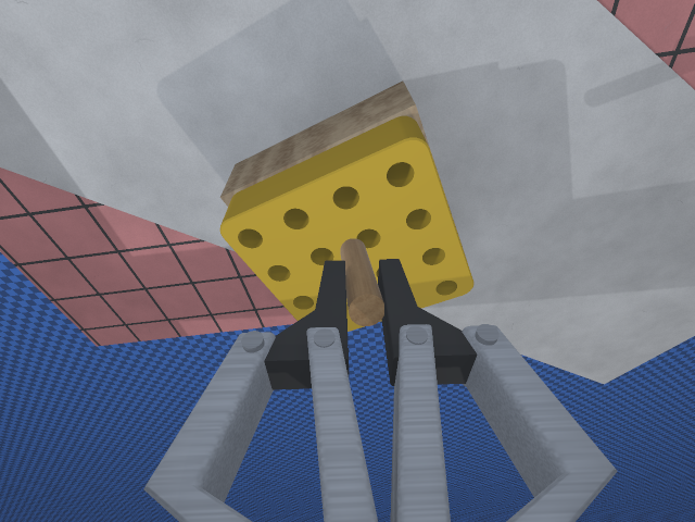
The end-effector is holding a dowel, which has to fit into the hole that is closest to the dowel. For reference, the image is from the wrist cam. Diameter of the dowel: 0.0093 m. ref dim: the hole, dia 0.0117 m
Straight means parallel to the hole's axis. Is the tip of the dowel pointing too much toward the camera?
No
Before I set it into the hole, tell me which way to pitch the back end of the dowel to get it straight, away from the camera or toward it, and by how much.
Away from the camera by 19°
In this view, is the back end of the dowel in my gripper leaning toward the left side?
No
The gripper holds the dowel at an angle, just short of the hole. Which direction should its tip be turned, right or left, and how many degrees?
Right, 3 degrees
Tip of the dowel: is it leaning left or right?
Left.
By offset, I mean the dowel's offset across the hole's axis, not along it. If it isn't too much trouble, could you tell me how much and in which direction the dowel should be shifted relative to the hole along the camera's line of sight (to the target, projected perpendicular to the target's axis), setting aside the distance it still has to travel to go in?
1 mm away from the camera
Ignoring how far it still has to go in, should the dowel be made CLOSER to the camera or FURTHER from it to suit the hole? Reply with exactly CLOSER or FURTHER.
FURTHER
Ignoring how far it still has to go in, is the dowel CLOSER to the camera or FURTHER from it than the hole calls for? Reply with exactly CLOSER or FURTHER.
CLOSER
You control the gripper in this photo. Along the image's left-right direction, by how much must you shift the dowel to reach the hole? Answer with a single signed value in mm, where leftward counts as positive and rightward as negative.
+2 mm
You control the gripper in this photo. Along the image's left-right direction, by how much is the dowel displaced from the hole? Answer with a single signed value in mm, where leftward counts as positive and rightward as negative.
-2 mm
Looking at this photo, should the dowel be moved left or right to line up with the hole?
It should be moved left.
